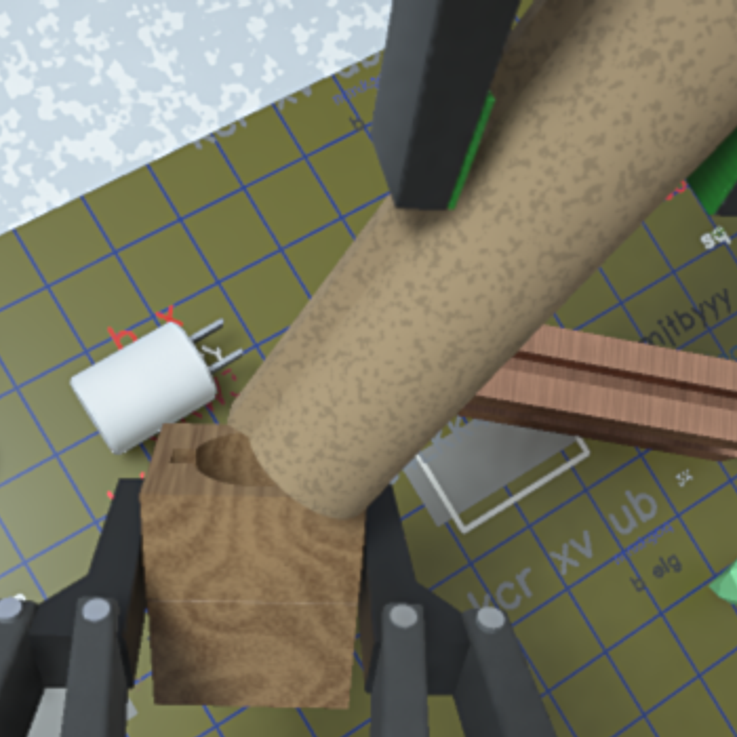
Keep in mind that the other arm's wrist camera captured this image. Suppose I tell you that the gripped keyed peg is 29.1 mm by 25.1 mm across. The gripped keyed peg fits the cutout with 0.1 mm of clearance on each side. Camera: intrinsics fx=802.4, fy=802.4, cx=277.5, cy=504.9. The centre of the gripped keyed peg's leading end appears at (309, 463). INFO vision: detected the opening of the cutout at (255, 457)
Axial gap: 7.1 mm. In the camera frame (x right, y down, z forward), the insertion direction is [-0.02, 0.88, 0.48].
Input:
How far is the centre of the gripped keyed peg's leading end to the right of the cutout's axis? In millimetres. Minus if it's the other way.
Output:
10

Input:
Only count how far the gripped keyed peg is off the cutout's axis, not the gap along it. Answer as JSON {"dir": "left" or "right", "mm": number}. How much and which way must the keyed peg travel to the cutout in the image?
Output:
{"dir": "left", "mm": 10}

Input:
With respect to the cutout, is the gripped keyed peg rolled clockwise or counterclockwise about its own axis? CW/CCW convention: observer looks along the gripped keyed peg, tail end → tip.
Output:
Clockwise

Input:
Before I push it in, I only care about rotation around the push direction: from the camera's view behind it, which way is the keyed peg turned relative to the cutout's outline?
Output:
Clockwise

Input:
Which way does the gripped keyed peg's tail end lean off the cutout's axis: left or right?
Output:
Right

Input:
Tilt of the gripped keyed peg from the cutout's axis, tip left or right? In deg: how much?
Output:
32 deg left

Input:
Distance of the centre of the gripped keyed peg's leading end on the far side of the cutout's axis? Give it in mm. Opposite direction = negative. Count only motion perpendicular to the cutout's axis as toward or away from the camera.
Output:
-17

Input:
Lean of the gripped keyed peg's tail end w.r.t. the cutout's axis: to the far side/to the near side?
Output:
Near side

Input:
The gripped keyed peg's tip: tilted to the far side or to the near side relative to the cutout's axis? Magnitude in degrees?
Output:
11 deg to the far side

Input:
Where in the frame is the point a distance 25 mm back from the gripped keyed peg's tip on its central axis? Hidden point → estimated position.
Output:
(400, 358)

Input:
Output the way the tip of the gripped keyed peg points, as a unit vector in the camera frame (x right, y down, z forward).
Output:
[-0.55, 0.63, 0.54]

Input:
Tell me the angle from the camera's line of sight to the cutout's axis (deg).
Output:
65

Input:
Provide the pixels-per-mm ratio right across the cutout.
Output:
5.1

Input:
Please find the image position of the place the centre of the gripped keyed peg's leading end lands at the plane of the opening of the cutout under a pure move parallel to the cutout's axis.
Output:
(307, 498)
